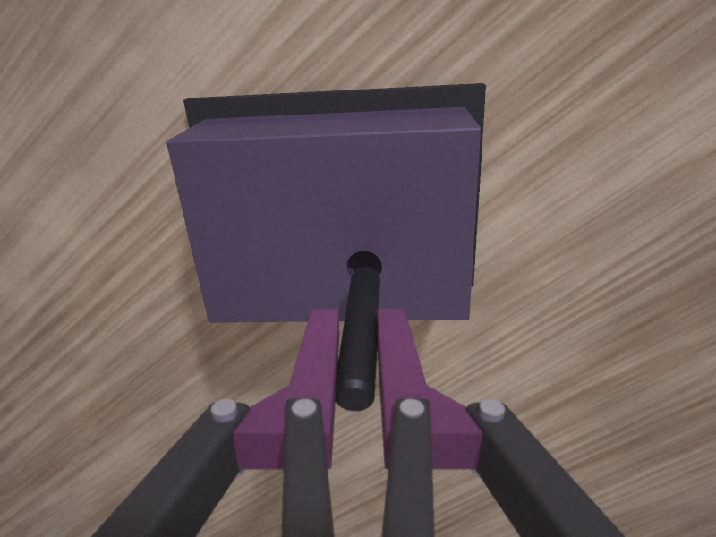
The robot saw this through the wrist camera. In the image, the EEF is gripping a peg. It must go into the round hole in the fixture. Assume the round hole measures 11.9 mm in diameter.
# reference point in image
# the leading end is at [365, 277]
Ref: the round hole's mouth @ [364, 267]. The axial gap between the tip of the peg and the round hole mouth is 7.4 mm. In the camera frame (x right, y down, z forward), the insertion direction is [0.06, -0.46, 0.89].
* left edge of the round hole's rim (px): [346, 265]
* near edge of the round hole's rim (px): [365, 251]
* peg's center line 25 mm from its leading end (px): [361, 322]
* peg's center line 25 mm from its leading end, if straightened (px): [361, 321]
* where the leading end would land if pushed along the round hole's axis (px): [366, 267]

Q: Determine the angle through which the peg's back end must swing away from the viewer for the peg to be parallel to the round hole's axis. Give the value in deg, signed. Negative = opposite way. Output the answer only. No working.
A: -1

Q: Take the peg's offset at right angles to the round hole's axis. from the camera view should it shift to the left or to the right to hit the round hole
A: to the left

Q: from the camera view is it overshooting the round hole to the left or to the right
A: to the right
